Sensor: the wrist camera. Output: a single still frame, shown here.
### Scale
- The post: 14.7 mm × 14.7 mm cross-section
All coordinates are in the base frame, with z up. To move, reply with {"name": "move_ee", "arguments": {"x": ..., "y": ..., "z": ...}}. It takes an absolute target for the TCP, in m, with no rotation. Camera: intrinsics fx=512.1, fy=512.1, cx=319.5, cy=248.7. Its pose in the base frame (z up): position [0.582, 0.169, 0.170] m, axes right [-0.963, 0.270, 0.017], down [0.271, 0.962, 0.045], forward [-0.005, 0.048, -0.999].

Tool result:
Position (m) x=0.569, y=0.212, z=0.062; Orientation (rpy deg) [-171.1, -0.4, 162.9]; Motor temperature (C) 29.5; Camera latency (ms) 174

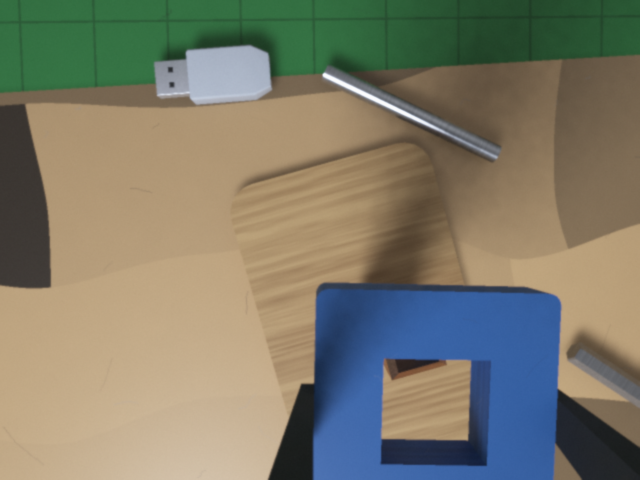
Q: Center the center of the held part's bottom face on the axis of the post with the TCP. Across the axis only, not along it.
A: {"name": "move_ee", "arguments": {"x": 0.566, "y": 0.205, "z": 0.062}}
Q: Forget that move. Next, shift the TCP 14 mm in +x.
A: {"name": "move_ee", "arguments": {"x": 0.583, "y": 0.212, "z": 0.062}}
